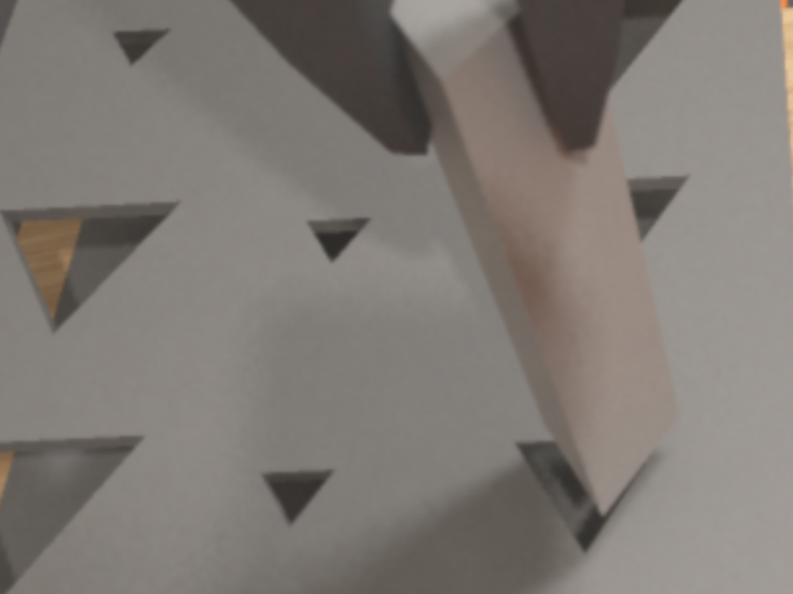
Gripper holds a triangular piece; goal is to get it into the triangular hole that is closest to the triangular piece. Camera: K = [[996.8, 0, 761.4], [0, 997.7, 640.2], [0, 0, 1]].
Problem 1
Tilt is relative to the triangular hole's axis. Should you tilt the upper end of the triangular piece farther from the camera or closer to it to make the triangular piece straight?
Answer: closer

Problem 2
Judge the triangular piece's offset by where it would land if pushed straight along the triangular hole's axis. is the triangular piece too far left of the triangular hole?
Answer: no
